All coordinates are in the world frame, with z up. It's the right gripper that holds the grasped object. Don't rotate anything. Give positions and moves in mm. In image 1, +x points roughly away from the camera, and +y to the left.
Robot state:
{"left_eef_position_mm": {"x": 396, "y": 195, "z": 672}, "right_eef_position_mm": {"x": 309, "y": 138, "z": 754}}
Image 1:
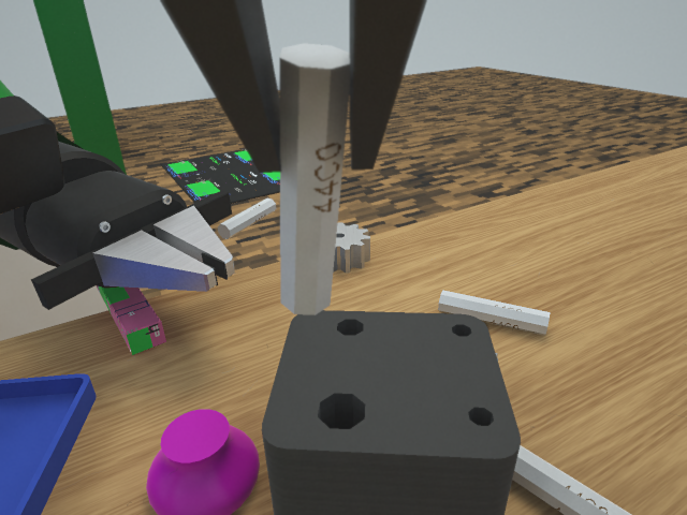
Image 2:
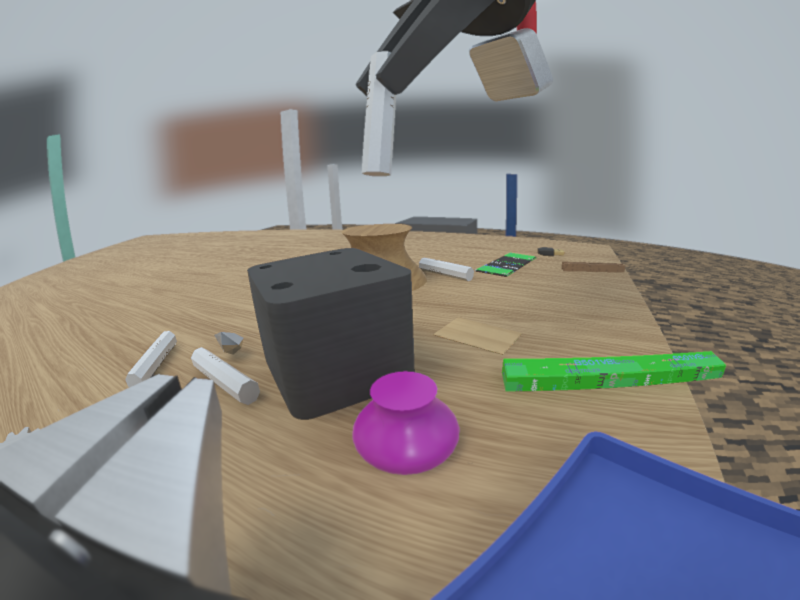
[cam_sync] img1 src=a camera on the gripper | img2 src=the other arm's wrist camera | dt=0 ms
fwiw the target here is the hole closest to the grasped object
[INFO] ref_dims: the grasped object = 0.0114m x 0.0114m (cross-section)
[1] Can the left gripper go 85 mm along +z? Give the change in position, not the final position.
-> {"x": 0, "y": 0, "z": 85}

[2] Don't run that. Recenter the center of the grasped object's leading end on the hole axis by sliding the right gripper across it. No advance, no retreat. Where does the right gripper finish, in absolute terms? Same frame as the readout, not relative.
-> {"x": 313, "y": 131, "z": 754}
